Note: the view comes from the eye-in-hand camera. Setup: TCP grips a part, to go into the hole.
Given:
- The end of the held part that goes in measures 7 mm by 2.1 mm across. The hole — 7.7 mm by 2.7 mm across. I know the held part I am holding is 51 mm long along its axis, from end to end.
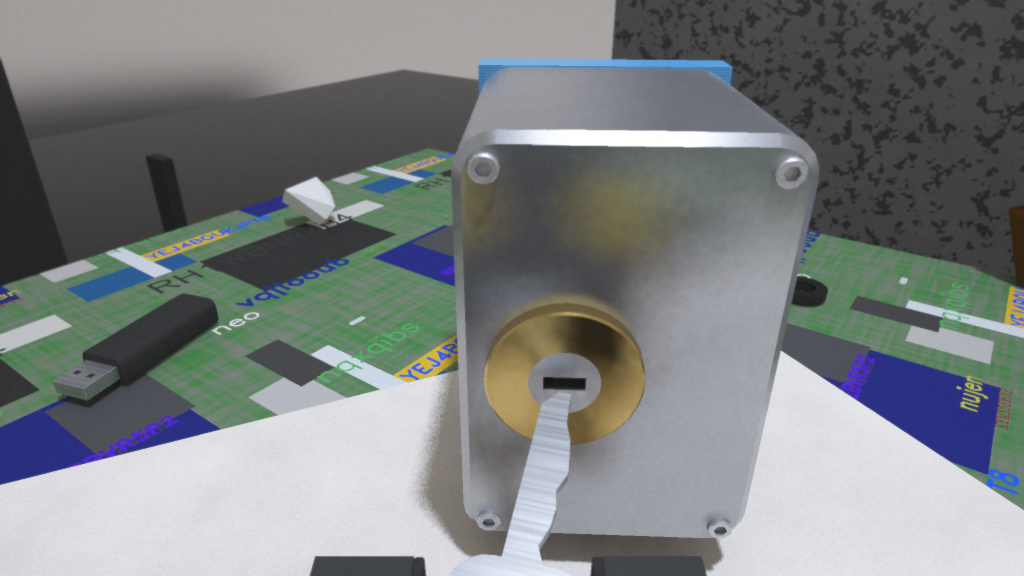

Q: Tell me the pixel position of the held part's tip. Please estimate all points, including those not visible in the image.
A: (565, 397)
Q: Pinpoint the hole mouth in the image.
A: (564, 383)
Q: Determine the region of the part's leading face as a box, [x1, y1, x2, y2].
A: [559, 392, 571, 401]
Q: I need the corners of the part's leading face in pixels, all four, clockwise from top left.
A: (559, 392), (571, 394), (571, 401), (559, 399)
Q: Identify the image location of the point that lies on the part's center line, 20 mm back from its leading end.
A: (541, 499)
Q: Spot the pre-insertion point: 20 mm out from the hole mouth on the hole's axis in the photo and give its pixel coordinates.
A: (568, 459)
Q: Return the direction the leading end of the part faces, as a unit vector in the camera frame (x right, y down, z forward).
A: [0.24, -0.68, 0.70]
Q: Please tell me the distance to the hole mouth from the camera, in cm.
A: 12.2 cm
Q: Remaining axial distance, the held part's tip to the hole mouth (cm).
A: 0.38 cm
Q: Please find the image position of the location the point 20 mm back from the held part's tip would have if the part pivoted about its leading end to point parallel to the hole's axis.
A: (569, 478)
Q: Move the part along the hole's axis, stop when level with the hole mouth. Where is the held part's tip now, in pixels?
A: (564, 384)
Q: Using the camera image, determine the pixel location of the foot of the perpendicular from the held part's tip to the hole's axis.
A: (565, 396)
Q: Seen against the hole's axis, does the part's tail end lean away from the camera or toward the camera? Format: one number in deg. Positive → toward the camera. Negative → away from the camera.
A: -15.6
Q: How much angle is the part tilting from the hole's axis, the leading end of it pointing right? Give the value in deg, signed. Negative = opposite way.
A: +13.0
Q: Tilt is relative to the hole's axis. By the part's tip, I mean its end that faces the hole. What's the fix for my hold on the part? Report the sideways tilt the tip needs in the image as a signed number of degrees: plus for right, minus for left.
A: -13.0°
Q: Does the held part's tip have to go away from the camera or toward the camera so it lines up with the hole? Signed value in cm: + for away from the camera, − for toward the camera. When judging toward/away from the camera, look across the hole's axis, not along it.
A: -0.01
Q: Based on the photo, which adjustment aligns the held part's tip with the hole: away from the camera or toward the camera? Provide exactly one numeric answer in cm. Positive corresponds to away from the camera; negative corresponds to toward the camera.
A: -0.01
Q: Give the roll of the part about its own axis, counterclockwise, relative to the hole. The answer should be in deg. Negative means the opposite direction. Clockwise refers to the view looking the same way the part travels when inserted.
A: 0.0
